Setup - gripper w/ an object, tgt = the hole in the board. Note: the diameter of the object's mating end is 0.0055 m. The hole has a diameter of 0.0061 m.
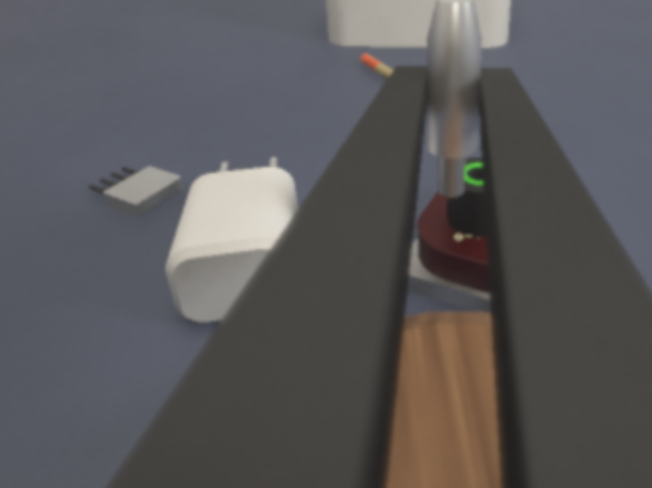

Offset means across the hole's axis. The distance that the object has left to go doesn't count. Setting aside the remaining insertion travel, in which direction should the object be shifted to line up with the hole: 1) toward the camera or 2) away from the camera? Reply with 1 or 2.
2
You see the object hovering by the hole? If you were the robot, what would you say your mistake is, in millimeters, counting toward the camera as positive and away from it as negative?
+11 mm
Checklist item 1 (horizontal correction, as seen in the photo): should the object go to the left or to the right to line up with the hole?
Right
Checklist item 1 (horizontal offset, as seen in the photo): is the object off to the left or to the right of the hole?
Left
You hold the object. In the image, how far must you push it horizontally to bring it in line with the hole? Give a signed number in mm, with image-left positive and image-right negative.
-6 mm
